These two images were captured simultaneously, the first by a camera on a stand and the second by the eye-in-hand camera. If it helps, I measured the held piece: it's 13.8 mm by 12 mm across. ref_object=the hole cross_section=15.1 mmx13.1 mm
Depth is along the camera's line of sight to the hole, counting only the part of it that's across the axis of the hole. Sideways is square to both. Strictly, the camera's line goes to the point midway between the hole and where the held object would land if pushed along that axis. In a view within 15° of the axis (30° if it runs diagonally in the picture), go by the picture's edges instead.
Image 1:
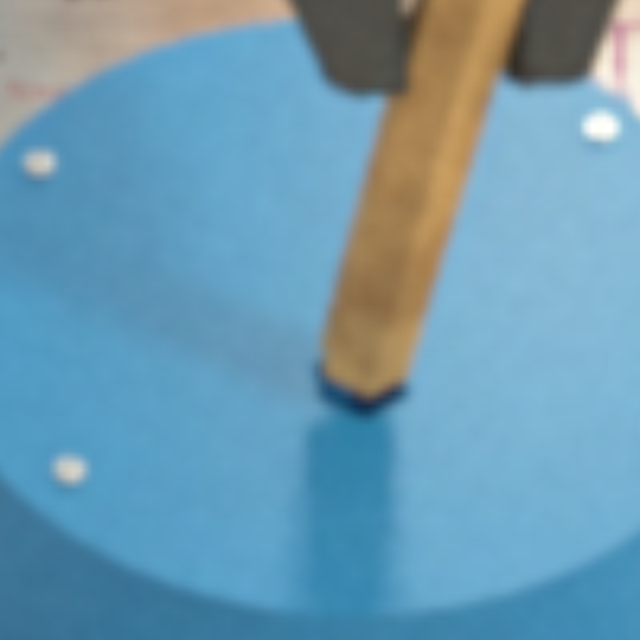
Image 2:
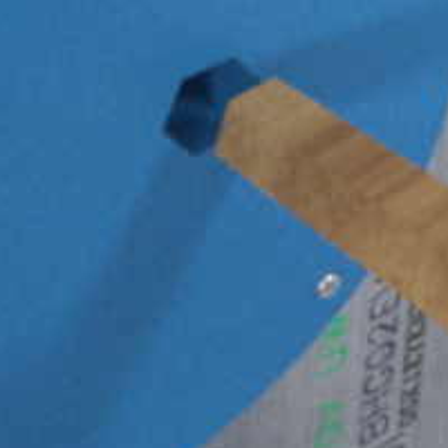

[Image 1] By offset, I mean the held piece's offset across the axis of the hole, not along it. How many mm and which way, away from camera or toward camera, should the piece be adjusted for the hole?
2.8 mm away from the camera.
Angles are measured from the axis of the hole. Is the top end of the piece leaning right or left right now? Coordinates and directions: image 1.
Right
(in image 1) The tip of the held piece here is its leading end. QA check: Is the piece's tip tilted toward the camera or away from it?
The tip is tilted 2° away from the camera.
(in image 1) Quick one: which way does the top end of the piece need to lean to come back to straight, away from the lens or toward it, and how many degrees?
Away from the lens, 2°
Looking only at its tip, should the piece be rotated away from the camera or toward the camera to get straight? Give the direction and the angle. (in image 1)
Toward the camera, 2°
